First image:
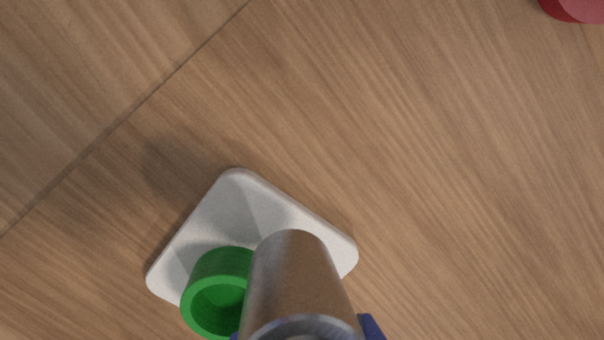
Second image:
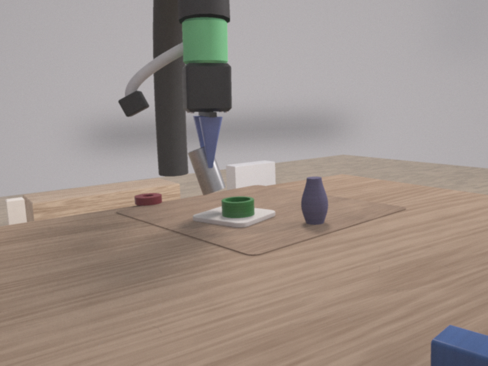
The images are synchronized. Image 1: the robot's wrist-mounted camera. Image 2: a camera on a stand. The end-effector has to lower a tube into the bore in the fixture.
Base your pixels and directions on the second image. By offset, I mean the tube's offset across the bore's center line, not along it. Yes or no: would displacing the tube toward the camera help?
Yes
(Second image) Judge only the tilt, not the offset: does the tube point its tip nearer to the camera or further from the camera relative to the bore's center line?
nearer
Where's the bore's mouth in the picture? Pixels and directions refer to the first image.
[226, 311]
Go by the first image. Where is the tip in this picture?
[291, 268]
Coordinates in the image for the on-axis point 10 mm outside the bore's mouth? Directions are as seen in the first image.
[222, 331]
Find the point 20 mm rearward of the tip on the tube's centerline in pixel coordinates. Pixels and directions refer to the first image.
[294, 295]
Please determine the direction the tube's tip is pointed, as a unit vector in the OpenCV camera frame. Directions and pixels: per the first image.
[-0.08, -0.14, 0.99]
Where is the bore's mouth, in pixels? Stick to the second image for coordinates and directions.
[237, 199]
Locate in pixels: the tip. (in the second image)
[214, 191]
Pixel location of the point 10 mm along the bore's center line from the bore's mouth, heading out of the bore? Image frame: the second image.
[237, 191]
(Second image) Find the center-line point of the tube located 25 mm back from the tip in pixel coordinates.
[207, 172]
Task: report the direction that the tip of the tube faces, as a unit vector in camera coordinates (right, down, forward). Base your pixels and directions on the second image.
[0.34, 0.94, 0.08]
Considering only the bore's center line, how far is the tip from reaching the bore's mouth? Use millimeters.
6.7 mm
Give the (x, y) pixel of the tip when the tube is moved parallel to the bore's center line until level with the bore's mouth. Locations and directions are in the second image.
[214, 196]
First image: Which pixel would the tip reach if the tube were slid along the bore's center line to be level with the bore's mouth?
[291, 257]
